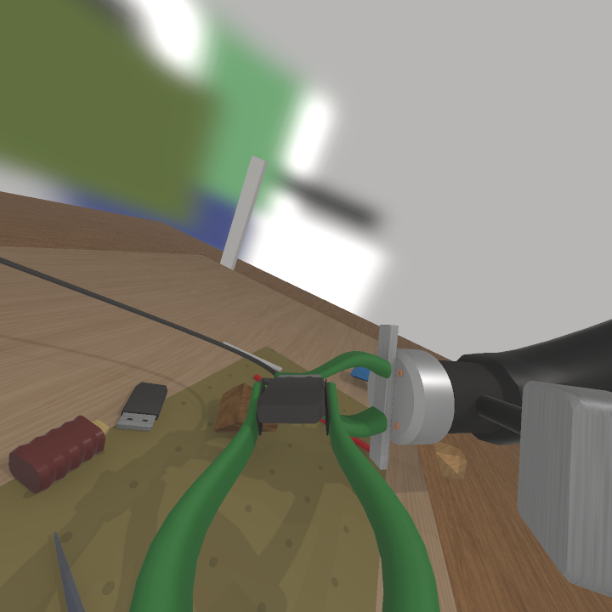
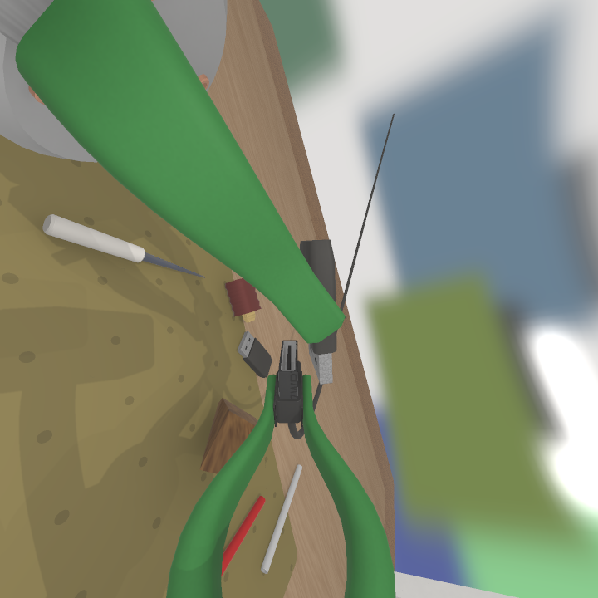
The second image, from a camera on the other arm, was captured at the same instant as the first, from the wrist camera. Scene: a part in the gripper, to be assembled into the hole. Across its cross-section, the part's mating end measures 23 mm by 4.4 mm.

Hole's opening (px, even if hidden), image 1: (277, 398)
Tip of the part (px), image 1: (300, 378)
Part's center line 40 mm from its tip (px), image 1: (290, 406)
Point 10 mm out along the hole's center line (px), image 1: (275, 404)
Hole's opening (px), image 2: (288, 353)
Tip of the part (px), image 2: (319, 366)
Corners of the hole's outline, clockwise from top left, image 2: (284, 340), (294, 340), (293, 369), (281, 369)
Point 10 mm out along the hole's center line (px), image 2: (288, 333)
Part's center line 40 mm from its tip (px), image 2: (314, 262)
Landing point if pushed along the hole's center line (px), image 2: (319, 369)
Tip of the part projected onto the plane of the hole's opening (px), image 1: (300, 378)

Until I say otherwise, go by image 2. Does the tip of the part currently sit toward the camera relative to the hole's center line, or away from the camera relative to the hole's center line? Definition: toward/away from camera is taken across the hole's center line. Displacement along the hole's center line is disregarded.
Toward

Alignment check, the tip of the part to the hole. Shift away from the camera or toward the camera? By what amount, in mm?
Away, 11.0 mm

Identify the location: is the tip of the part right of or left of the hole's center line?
Right

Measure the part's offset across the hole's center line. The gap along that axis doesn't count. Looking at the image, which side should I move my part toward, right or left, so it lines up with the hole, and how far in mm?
Left, 12.5 mm

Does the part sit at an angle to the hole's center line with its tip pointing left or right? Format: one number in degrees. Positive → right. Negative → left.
+4

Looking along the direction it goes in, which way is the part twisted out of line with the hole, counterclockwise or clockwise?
It's twisted 7° counterclockwise out of line.

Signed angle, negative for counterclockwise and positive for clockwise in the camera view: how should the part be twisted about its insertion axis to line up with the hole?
7°

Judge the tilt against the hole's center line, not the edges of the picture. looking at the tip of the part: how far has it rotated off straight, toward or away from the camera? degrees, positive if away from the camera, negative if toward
-4°

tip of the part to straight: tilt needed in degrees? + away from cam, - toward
+4°
